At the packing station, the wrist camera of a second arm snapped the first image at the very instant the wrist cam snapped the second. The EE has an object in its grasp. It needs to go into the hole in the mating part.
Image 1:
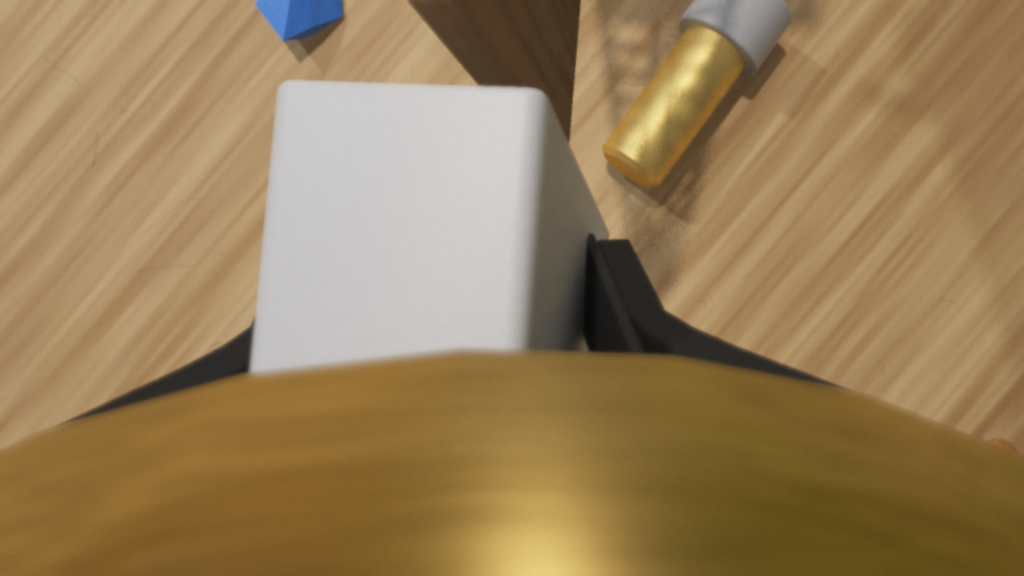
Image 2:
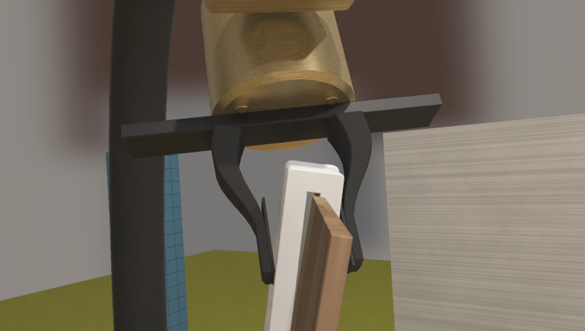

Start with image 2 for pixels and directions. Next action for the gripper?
Twist the object 3 deg counterclockwise, as seen from its rear end. Then slide it straight in.
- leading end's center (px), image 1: (510, 104)
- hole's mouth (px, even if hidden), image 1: (502, 183)
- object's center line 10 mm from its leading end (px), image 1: (518, 10)
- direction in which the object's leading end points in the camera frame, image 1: [-0.08, 1.00, -0.05]
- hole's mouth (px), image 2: (303, 279)
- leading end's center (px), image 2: (303, 286)
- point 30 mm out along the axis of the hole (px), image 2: (306, 310)
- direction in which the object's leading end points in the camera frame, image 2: [-0.01, -0.04, 1.00]
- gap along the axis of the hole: 8.2 mm
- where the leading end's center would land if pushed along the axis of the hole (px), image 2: (302, 279)
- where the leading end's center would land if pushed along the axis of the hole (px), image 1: (503, 182)
